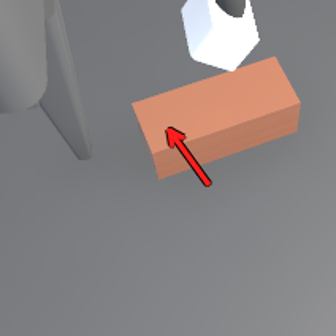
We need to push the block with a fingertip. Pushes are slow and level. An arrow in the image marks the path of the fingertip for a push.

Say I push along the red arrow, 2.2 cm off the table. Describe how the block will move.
It slides, and turns clockwise by about 20° (seen from above).
